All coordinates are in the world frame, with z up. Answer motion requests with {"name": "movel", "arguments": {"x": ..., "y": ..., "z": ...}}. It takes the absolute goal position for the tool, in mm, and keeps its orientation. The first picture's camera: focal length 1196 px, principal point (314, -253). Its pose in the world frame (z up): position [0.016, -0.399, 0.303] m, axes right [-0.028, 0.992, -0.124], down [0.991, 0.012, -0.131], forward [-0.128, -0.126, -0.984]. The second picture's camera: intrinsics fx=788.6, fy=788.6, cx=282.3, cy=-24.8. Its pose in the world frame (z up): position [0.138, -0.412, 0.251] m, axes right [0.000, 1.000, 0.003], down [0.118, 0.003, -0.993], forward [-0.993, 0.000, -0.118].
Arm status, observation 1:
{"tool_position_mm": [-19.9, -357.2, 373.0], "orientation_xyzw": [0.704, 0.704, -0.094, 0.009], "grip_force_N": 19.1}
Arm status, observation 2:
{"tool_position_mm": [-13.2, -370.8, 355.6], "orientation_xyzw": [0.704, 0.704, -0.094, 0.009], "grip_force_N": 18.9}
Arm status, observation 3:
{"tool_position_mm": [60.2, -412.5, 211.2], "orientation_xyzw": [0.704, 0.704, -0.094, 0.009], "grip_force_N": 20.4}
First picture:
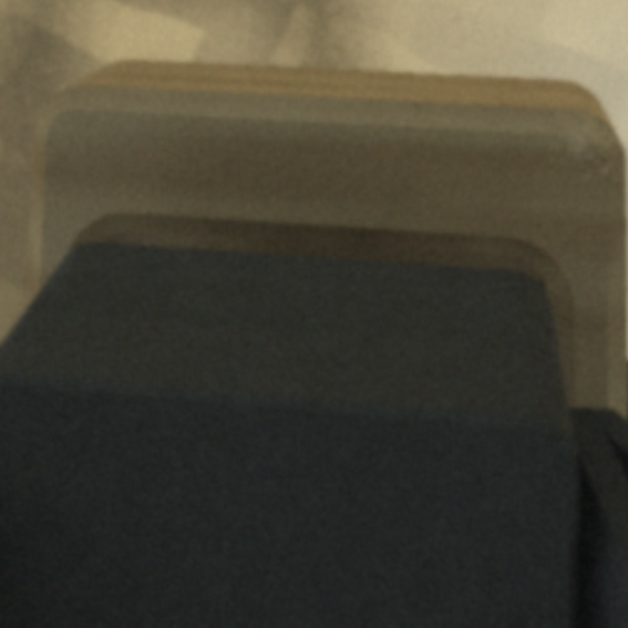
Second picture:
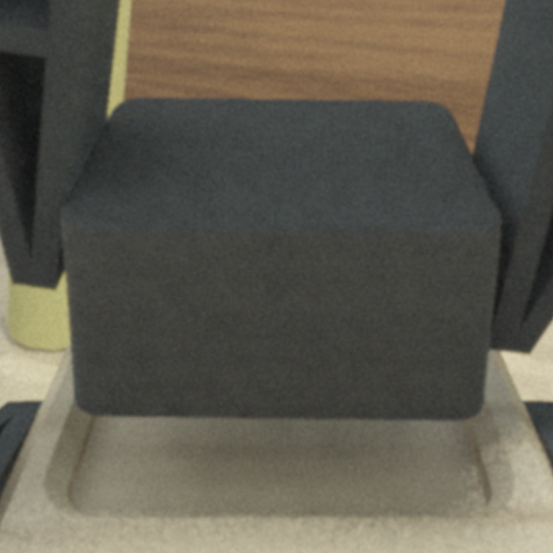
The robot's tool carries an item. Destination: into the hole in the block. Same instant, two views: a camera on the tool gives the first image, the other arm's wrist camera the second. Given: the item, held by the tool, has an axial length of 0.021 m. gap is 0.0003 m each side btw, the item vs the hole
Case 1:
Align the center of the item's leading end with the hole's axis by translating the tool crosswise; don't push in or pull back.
{"name": "movel", "arguments": {"x": 62.8, "y": -412.5, "z": 211.1}}
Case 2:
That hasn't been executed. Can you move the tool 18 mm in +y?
{"name": "movel", "arguments": {"x": 60.2, "y": -394.5, "z": 211.2}}
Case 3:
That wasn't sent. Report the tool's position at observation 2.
[-13.2, -370.8, 355.6]
